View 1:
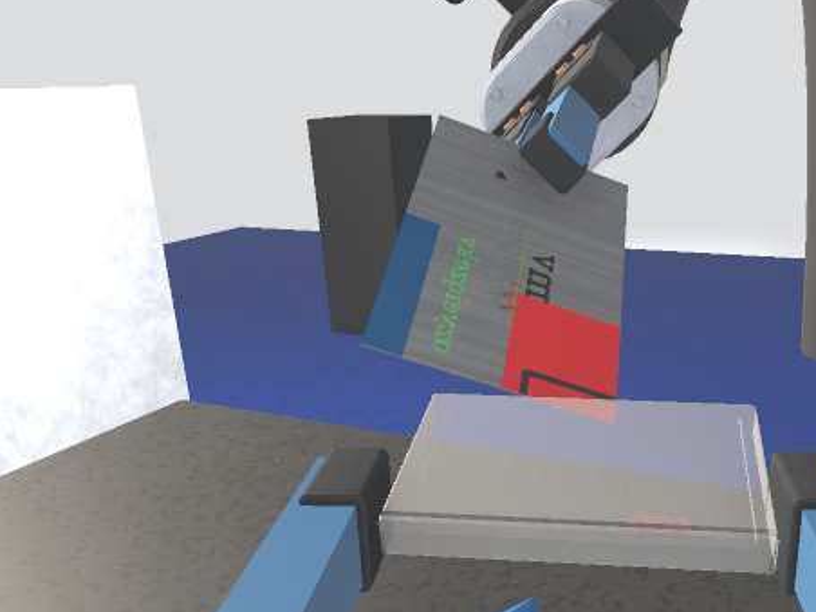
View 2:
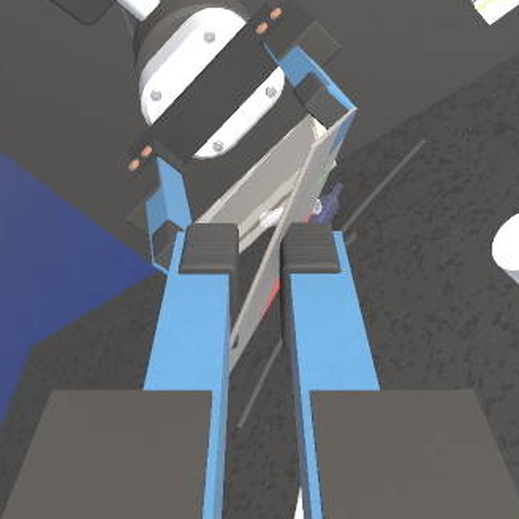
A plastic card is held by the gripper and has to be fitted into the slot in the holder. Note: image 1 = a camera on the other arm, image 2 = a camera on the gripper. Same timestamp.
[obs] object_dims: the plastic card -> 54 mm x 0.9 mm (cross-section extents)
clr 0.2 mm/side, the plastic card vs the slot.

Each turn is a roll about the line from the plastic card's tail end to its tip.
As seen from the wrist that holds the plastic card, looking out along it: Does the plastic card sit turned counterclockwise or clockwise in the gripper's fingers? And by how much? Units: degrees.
clockwise, 23°
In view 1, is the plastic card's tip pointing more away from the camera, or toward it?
toward
